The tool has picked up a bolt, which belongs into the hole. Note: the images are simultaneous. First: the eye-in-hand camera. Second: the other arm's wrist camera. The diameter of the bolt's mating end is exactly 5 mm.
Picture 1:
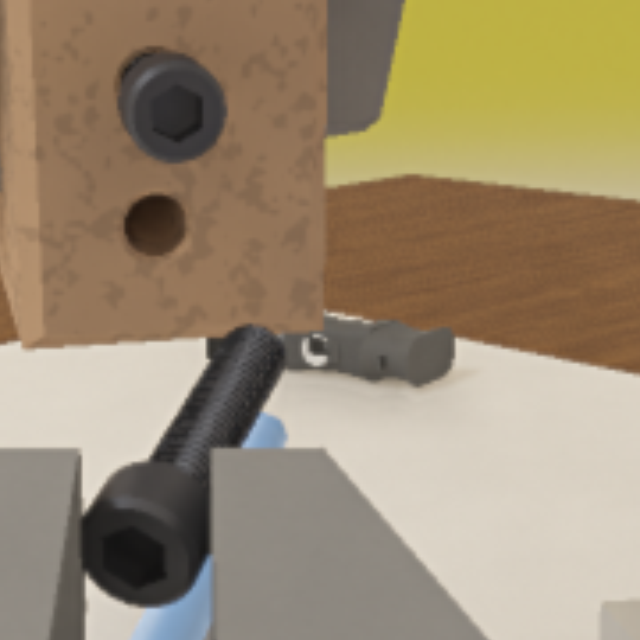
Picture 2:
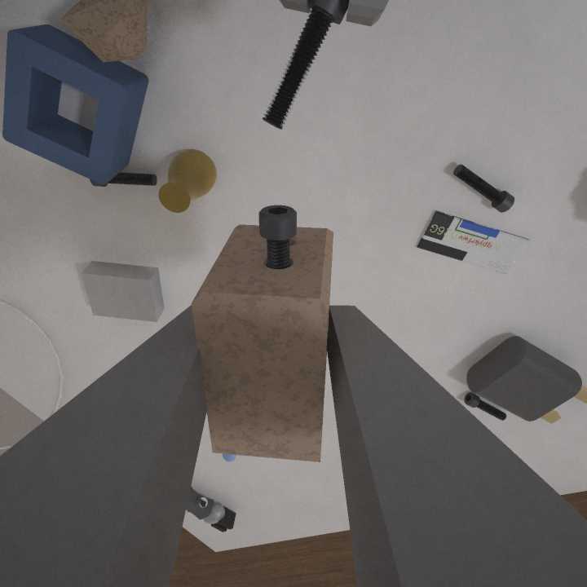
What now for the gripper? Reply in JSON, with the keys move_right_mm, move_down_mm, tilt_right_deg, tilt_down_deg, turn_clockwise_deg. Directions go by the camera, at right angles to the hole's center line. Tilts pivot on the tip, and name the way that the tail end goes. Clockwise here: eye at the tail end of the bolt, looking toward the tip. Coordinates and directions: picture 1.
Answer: {"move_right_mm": -3.0, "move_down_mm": -3.0, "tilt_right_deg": 26, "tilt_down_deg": -9, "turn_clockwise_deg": 0}
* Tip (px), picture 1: x=254, y=354
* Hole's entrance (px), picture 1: x=156, y=227
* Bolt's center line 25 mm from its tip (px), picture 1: x=147, y=535
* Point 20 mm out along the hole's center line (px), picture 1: x=198, y=293
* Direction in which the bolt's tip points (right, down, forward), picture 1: [0.29, -0.48, 0.83]
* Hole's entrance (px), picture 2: x=285, y=240
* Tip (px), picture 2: x=272, y=124
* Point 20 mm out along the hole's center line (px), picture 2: x=284, y=154
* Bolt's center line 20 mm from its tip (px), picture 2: x=316, y=27
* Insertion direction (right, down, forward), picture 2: [-0.01, 0.85, 0.52]
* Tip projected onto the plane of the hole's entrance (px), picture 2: x=274, y=234
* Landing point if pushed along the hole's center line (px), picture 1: x=192, y=260
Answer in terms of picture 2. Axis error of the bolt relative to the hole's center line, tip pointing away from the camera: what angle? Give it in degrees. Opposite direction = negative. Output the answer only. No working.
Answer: -5
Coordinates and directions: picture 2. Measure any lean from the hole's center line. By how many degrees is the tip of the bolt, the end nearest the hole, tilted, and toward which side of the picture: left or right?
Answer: 27° to the left
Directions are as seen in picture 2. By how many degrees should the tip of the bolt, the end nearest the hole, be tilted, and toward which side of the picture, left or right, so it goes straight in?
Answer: 27° to the right
